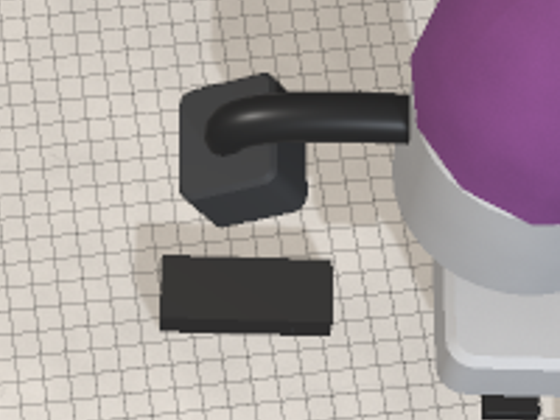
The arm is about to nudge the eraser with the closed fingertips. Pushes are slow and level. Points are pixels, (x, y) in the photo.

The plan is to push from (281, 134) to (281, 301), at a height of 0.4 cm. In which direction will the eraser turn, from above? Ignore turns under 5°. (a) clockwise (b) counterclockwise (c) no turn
a
